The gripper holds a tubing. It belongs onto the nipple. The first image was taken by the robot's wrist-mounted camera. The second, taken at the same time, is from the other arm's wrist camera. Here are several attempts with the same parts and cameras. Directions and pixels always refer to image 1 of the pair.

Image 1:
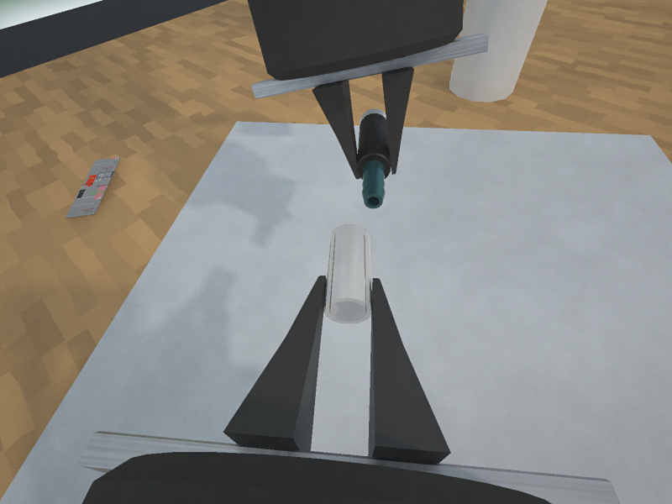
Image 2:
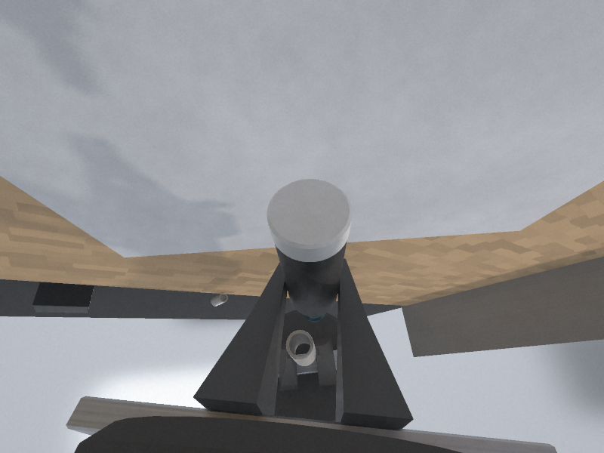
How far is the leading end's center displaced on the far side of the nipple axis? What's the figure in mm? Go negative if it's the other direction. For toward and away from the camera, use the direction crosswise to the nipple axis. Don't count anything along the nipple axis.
-7
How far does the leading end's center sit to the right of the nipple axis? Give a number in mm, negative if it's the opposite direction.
-8
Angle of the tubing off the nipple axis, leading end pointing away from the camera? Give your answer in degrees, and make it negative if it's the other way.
0
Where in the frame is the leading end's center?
x=349, y=238

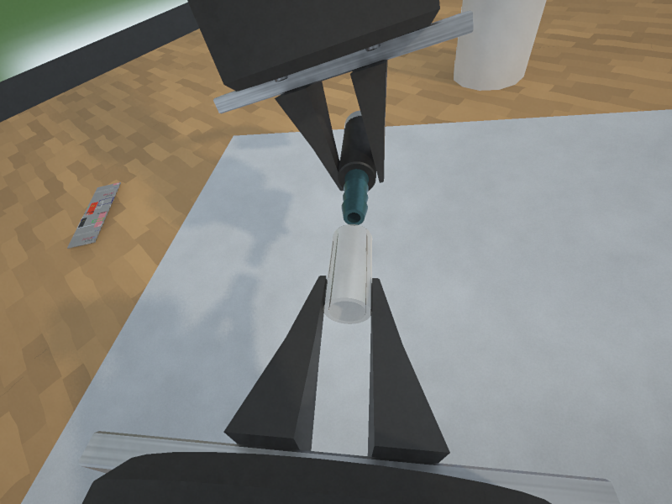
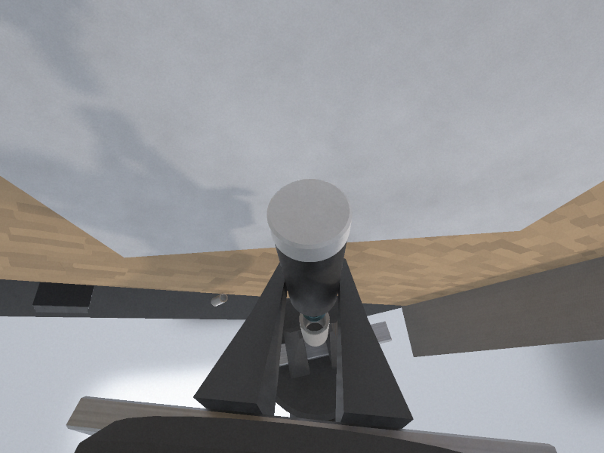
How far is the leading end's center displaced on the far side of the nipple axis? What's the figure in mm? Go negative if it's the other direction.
0
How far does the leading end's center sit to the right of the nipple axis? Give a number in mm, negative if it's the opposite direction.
0
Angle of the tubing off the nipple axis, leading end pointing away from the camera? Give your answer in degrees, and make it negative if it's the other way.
0
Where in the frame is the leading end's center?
x=352, y=238

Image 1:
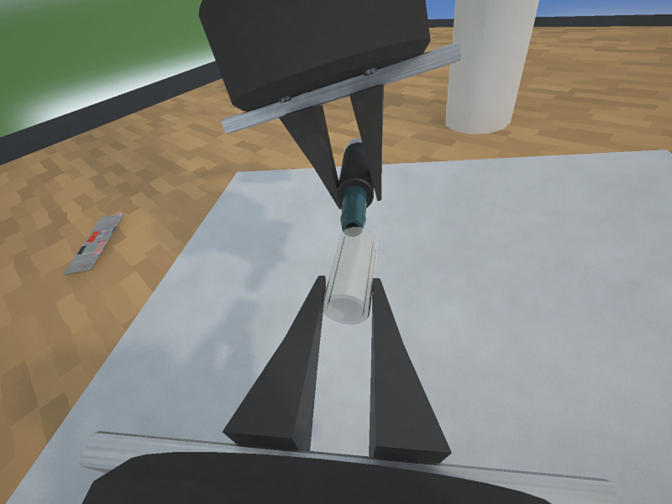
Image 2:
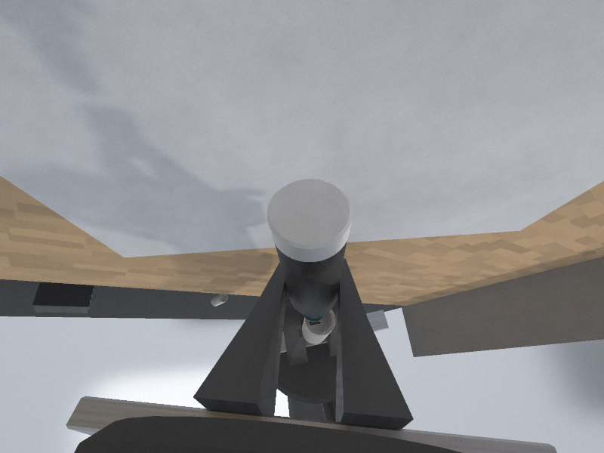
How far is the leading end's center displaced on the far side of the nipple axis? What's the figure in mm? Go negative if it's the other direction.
-1
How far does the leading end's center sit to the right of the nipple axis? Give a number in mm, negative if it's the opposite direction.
2
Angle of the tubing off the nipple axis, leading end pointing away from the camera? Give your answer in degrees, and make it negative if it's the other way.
-4
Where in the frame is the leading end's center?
x=358, y=242

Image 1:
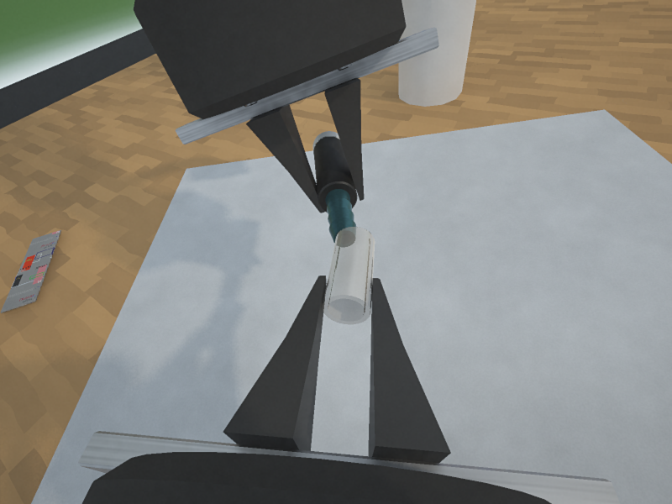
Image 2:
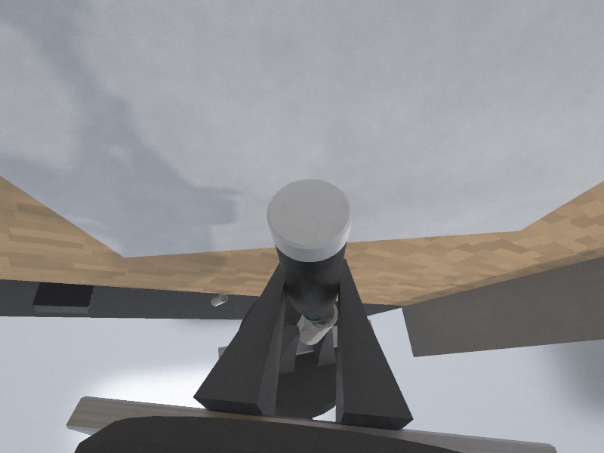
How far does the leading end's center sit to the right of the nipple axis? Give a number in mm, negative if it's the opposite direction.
4
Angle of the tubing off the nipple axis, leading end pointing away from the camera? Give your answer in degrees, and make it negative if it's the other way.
2
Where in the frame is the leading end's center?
x=355, y=241

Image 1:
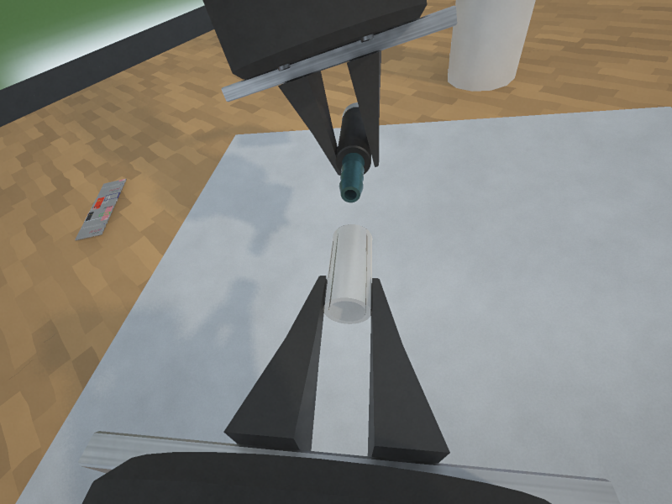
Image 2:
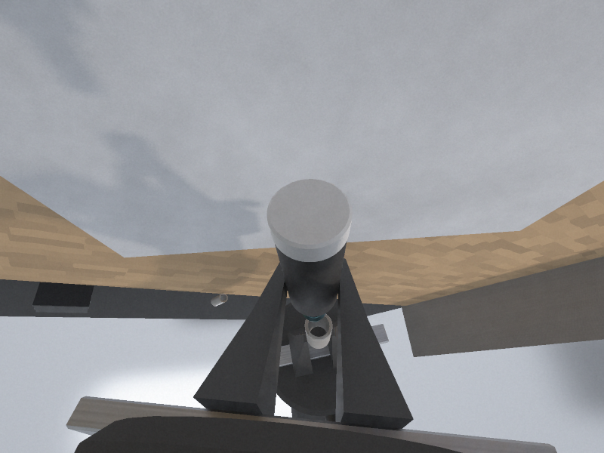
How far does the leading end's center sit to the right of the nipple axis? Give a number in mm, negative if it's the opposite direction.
2
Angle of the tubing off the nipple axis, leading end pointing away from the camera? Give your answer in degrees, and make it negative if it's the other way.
-1
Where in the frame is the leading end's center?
x=352, y=238
